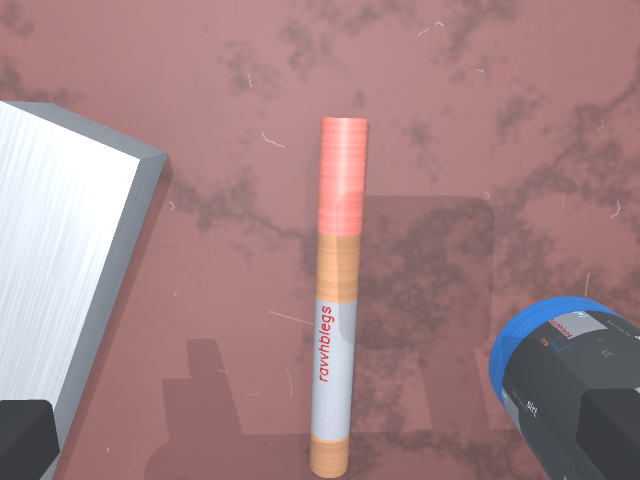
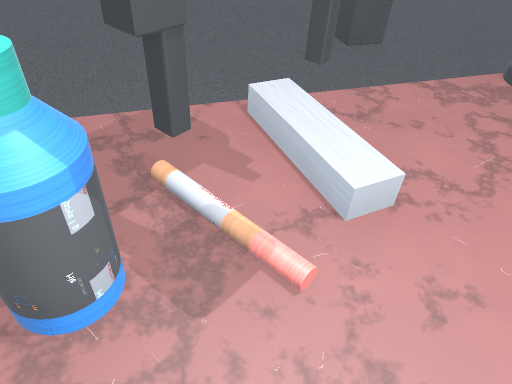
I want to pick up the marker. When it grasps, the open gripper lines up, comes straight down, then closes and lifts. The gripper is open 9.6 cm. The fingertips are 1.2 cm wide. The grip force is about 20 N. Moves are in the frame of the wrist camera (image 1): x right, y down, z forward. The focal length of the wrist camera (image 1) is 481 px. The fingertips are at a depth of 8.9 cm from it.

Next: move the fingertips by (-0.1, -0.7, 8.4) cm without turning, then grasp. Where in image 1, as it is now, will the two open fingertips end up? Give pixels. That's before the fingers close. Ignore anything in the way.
(181, 317) and (449, 313)

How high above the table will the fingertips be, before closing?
1.9 cm

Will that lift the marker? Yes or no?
No
